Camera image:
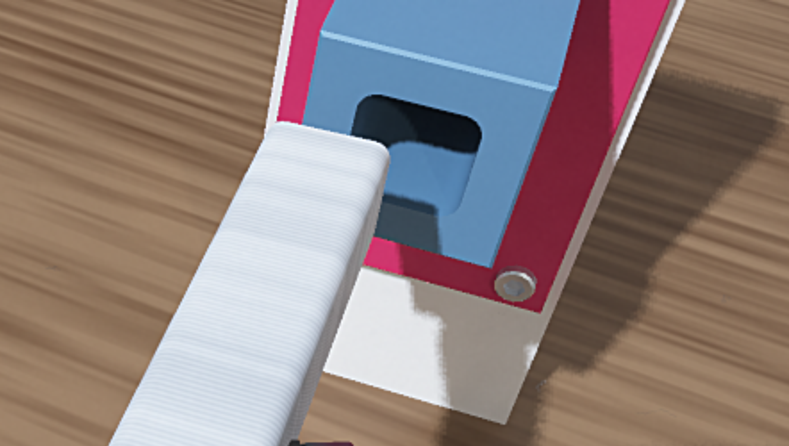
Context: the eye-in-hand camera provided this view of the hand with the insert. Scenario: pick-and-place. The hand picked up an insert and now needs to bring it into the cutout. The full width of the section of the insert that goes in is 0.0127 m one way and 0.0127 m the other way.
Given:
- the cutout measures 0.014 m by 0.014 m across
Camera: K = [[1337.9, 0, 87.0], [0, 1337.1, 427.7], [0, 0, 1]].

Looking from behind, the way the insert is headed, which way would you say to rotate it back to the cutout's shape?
Clockwise.

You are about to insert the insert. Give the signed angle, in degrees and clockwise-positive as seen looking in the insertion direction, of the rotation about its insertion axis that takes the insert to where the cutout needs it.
+2°

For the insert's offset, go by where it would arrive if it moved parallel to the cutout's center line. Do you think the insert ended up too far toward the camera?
Yes

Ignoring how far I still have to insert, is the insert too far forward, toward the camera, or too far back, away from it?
It's too far forward.

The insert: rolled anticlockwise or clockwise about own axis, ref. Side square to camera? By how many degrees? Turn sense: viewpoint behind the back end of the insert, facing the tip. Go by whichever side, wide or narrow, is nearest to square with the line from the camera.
Anticlockwise, 11°

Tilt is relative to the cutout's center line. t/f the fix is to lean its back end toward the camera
false

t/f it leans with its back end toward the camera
true
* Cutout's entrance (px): [409, 157]
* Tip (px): [321, 184]
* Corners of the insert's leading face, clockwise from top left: [269, 118], [393, 145], [371, 247], [255, 219]
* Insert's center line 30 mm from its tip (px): [240, 369]
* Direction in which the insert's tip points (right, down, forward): [0.35, -0.67, 0.65]
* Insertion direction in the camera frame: [0.36, -0.70, 0.62]
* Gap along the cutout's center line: 15 mm
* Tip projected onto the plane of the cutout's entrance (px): [355, 104]
